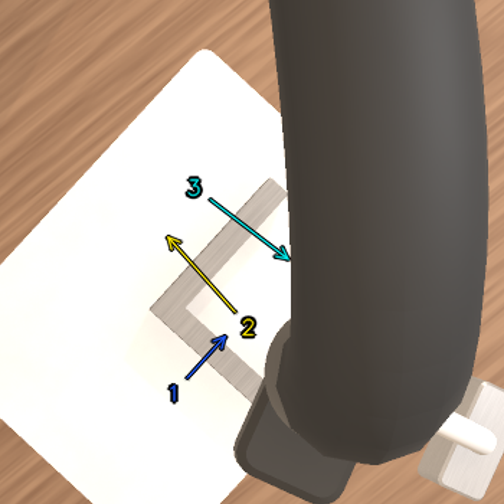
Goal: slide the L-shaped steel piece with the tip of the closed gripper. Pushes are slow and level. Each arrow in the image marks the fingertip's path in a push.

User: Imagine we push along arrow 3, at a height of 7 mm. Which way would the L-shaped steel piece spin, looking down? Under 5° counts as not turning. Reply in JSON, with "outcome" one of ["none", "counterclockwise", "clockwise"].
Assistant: {"outcome": "clockwise"}
